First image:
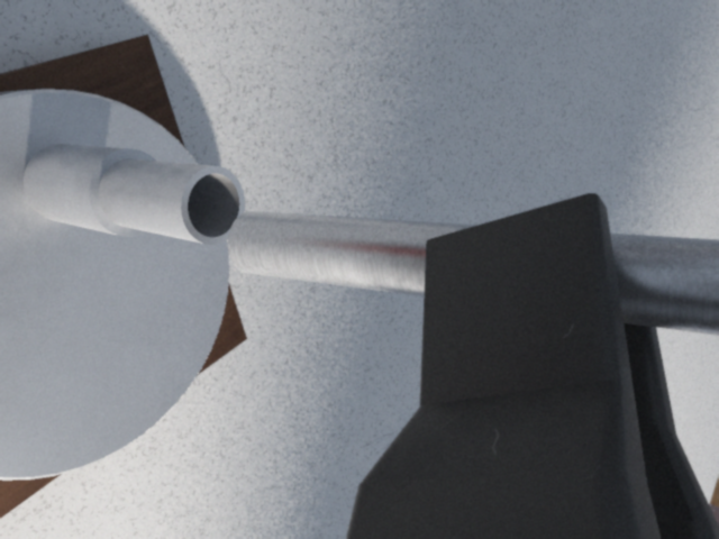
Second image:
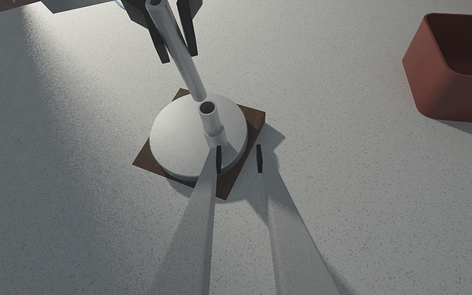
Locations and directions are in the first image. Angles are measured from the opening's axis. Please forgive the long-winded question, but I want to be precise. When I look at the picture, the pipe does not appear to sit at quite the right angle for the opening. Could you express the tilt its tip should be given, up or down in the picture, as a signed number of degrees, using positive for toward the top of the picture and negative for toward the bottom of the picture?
+3.9°

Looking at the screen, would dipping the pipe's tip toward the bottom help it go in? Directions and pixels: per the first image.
No

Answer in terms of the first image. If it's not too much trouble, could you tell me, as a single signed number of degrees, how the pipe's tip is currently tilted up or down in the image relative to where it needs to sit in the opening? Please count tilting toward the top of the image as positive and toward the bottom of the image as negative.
-3.9°

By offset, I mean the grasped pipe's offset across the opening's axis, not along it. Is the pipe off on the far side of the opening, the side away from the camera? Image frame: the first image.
Yes

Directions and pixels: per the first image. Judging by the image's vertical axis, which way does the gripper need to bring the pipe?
Up

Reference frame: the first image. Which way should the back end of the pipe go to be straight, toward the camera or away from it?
Toward the camera, by 5.9°.
